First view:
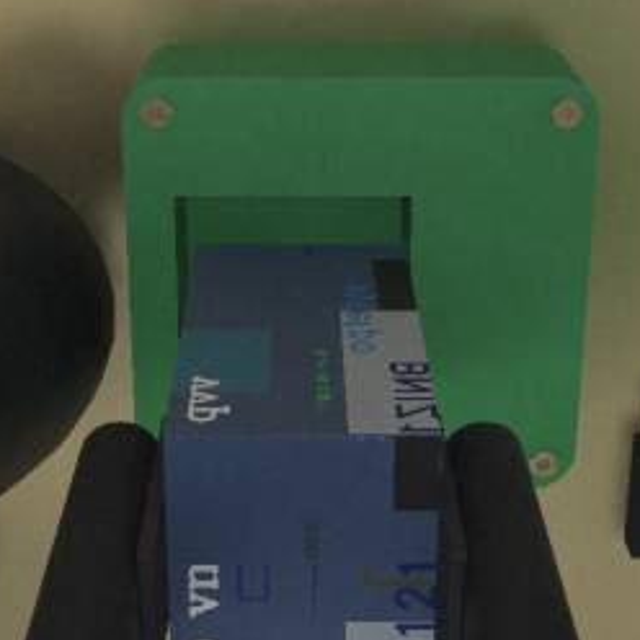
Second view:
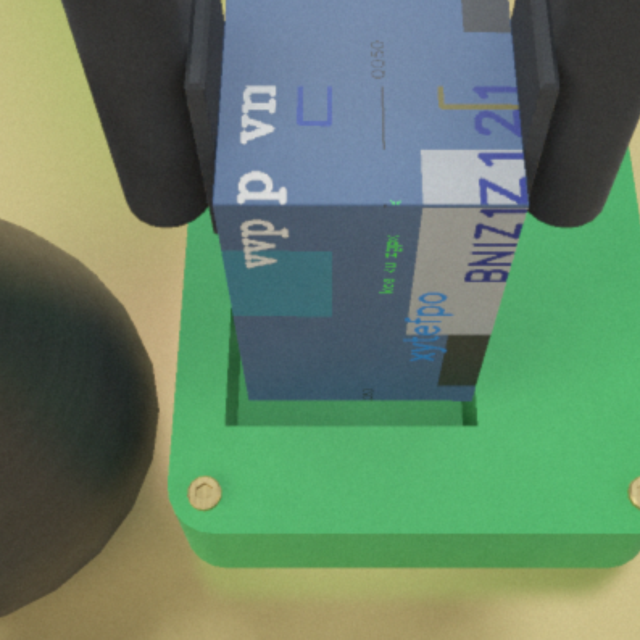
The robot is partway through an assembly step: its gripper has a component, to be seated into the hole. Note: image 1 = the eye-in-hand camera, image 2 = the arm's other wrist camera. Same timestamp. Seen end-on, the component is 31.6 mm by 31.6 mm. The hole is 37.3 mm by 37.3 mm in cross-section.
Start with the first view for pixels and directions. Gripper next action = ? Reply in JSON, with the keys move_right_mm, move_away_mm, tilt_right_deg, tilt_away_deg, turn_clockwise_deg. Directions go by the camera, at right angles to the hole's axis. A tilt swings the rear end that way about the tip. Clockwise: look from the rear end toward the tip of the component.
{"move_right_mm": -1.2, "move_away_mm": -1.9, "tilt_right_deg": 0, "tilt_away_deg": 0, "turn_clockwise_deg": 0}
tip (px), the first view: (300, 337)
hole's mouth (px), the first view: (293, 304)
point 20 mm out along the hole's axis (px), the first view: (292, 362)
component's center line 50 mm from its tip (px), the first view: (302, 523)
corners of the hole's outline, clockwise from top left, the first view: (174, 196), (412, 196), (406, 407), (180, 407)
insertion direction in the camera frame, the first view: [0.00, -0.32, 0.95]
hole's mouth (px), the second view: (350, 310)
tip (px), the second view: (359, 299)
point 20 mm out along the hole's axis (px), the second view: (351, 251)
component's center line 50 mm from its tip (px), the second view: (367, 109)
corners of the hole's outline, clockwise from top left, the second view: (236, 206), (463, 206), (477, 426), (224, 426)
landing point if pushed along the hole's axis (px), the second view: (358, 321)
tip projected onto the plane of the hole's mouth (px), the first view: (300, 315)
